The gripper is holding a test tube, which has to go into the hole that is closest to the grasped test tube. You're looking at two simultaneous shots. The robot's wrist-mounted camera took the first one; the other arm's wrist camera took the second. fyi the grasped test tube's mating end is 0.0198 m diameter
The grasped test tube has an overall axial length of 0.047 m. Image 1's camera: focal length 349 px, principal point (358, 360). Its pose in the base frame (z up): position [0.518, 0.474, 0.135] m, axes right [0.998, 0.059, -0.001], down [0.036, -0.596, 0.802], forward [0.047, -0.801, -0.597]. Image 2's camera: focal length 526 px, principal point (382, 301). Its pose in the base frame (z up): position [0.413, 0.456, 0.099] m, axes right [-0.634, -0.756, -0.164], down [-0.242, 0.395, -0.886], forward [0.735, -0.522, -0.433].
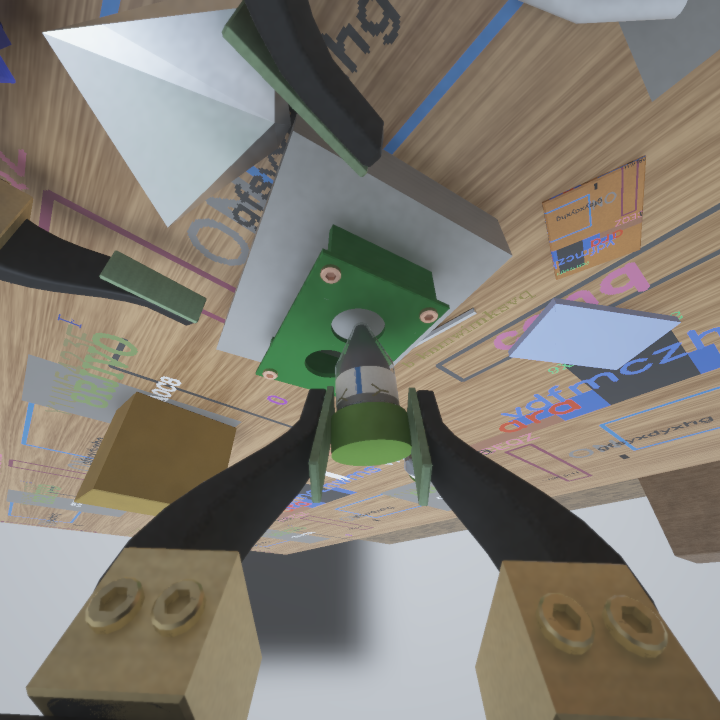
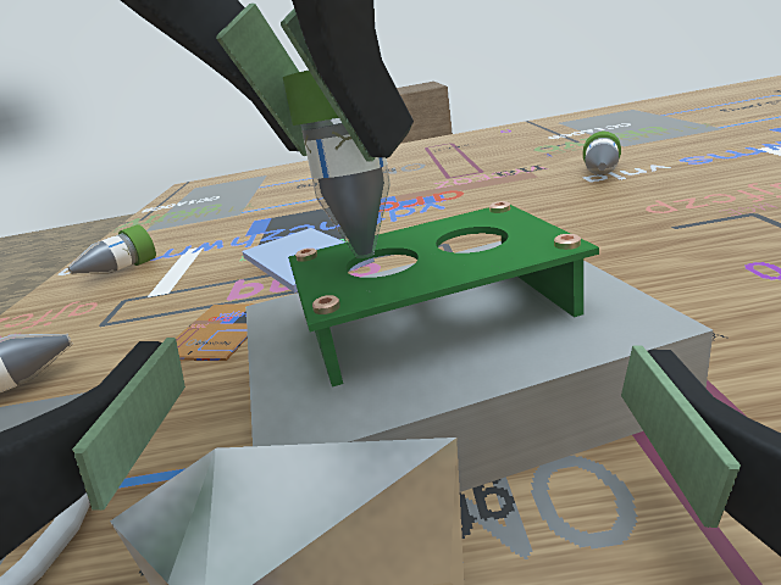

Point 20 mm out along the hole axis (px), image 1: (358, 371)
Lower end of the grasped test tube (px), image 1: (360, 326)
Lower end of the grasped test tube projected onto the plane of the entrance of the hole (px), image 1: (360, 319)
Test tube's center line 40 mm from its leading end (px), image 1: (370, 430)

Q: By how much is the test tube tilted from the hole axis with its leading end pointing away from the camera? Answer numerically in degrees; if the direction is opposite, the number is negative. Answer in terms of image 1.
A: -3.9

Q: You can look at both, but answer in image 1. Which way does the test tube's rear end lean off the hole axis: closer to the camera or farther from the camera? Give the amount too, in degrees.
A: Farther, 3.9°
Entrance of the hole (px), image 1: (358, 327)
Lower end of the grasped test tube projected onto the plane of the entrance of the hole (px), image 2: (367, 267)
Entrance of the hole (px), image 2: (381, 261)

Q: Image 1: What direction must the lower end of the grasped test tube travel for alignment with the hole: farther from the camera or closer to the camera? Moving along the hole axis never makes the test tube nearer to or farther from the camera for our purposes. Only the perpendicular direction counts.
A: Farther

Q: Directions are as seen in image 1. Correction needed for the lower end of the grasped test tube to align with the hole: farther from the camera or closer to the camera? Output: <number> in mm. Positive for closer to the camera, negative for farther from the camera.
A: -4.7

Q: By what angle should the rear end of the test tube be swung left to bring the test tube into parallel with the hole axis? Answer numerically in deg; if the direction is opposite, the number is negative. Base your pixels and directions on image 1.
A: 3.9
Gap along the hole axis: 3.5 mm
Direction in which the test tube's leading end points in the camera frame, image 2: [0.16, 0.92, 0.35]
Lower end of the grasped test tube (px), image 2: (364, 255)
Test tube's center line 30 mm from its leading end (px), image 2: (344, 142)

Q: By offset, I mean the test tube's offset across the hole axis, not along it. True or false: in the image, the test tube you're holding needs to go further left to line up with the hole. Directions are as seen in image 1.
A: True
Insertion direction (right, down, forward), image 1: [0.00, -0.80, 0.60]
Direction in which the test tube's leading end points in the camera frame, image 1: [-0.07, -0.84, 0.54]
